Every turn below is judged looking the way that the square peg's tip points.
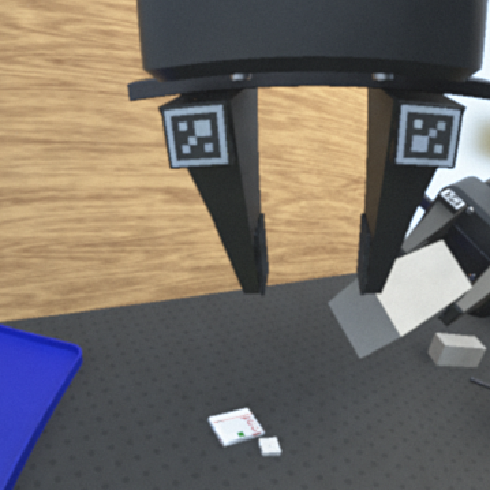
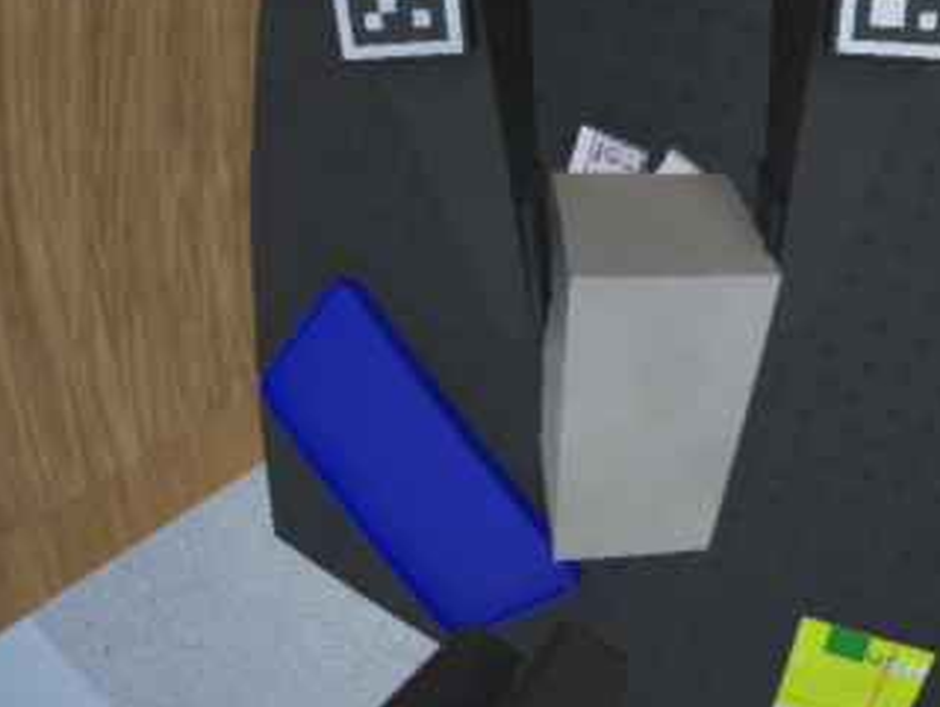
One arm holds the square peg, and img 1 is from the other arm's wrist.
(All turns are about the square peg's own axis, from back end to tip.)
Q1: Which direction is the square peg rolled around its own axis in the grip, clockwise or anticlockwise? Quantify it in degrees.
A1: Anticlockwise, 10.6 degrees
